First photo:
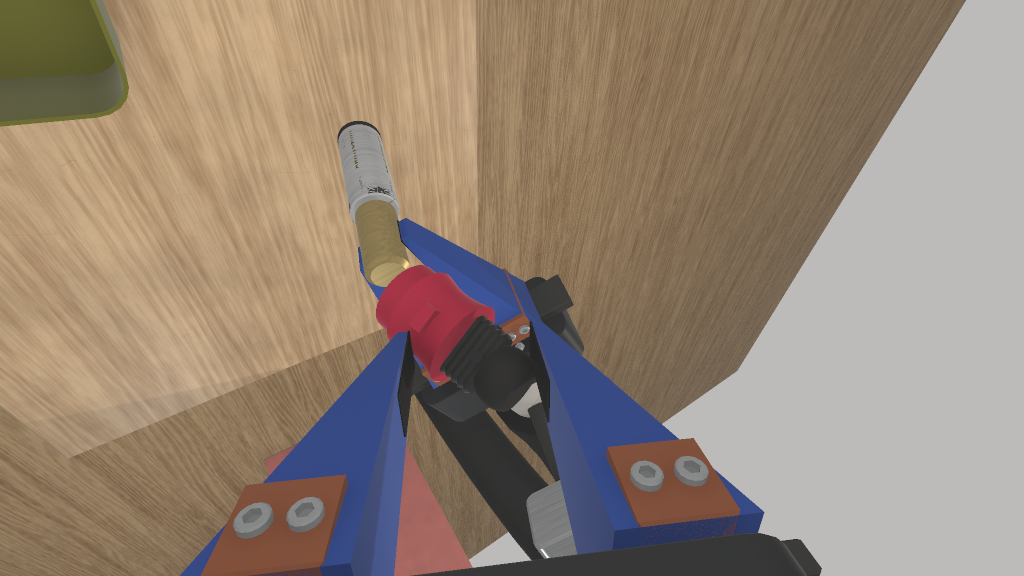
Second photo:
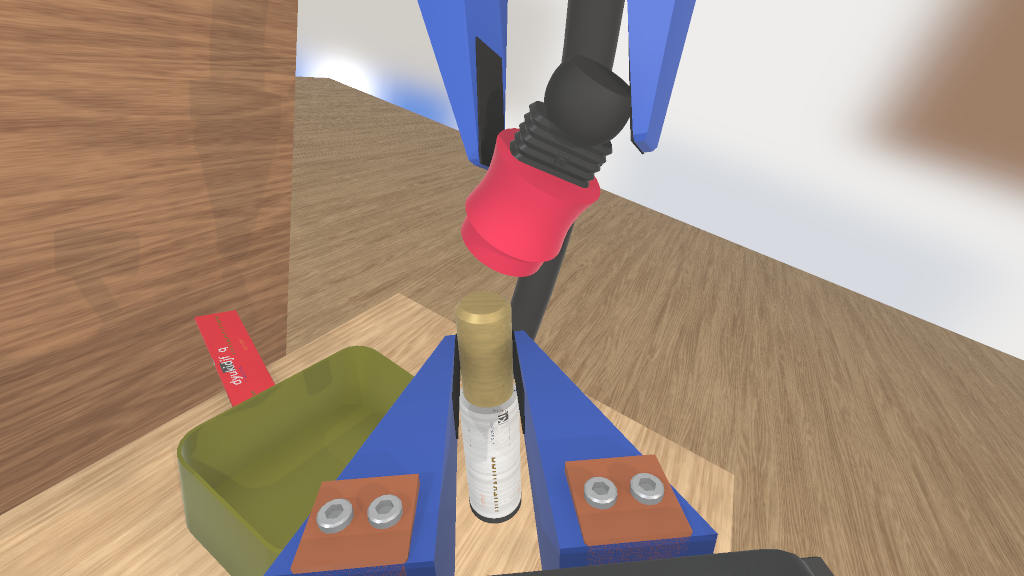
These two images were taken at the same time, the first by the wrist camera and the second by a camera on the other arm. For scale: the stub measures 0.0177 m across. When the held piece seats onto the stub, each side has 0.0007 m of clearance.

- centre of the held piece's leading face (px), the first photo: (405, 296)
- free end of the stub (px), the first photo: (388, 275)
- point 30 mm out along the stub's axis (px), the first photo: (402, 336)
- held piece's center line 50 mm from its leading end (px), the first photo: (510, 382)
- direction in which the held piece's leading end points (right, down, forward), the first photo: [-0.75, -0.54, 0.37]
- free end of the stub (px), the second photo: (482, 302)
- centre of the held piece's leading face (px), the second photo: (502, 244)
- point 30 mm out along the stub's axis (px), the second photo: (476, 211)
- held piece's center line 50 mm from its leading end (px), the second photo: (593, 92)
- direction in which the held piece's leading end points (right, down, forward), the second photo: [-0.44, 0.64, 0.63]
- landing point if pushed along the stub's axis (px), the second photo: (504, 294)
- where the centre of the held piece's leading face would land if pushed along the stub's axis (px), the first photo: (397, 261)
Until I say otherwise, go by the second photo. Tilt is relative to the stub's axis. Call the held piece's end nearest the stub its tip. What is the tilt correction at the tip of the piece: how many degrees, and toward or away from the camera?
16° toward the camera
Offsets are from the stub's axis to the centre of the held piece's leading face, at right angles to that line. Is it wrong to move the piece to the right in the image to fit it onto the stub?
Yes
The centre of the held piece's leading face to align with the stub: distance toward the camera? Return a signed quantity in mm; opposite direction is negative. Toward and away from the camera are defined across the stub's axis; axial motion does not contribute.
4
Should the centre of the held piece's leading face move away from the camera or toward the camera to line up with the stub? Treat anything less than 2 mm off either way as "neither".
toward
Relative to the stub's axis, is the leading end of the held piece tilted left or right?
left
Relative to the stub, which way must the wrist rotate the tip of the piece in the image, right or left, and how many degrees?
Right, 26 degrees
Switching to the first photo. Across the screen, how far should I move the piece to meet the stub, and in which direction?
4 mm to the left
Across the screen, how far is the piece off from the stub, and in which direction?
4 mm to the right
